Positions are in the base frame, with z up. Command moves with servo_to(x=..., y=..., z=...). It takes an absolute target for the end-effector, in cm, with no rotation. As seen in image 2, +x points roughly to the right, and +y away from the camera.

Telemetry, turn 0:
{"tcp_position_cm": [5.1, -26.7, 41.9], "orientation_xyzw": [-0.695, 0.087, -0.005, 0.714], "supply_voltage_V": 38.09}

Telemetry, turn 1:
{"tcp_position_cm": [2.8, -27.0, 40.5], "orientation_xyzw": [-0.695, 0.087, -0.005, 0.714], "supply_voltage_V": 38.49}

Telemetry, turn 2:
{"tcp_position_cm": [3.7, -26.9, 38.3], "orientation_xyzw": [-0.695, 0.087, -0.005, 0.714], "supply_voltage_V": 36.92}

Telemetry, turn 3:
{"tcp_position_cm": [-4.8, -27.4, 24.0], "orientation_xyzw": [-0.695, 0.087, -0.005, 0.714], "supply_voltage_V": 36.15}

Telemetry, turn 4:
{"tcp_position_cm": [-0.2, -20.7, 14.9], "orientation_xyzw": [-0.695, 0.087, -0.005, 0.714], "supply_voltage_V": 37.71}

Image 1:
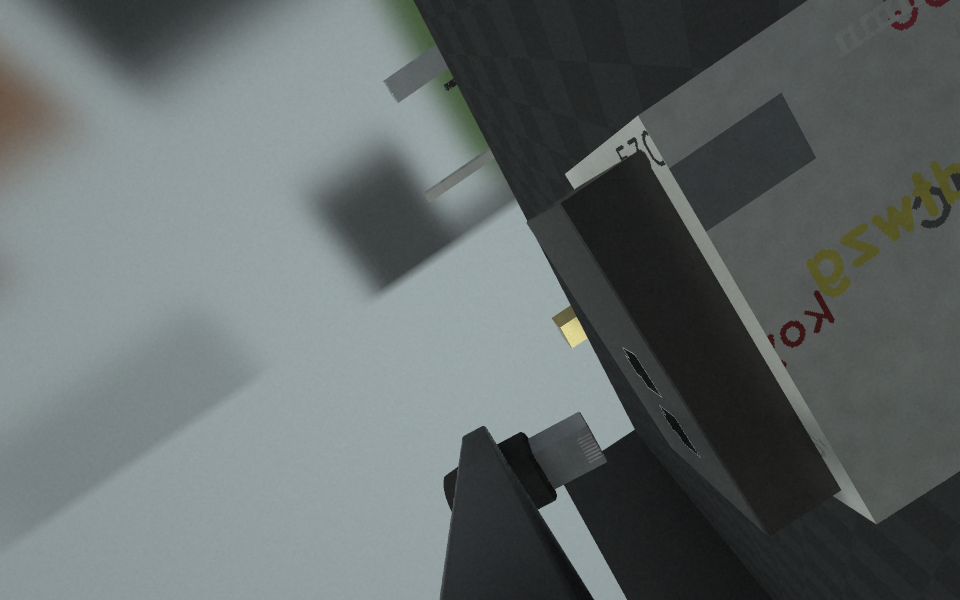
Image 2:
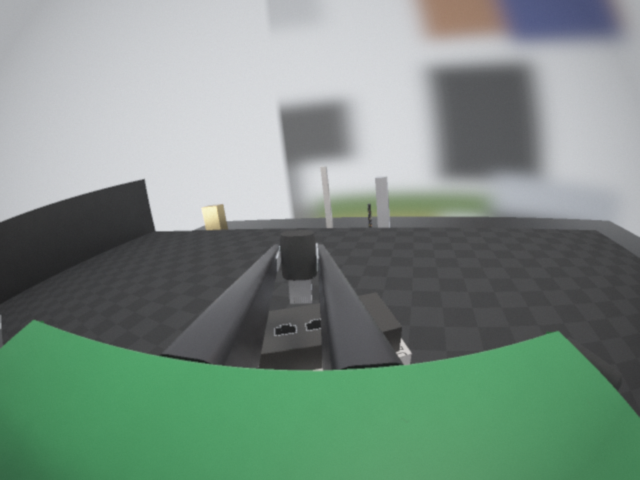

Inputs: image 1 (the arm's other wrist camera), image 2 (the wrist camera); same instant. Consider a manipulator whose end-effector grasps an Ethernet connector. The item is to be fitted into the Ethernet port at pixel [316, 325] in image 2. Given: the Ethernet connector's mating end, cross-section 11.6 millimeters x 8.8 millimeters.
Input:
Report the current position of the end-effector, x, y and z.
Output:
[-0.2, -20.7, 14.9]

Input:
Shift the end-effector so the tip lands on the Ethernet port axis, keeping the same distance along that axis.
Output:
servo_to(x=0.5, y=-20.6, z=14.9)

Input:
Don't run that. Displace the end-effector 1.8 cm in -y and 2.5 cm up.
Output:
servo_to(x=-0.2, y=-22.5, z=17.4)
